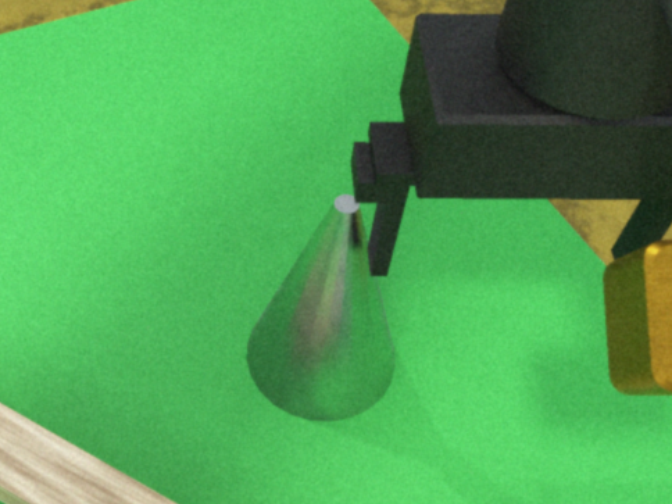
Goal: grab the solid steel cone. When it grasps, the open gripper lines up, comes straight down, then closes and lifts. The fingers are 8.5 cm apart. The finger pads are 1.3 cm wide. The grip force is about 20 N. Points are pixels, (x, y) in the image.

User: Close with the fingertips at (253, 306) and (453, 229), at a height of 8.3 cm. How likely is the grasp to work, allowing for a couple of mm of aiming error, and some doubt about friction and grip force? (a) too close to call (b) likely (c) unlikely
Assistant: c
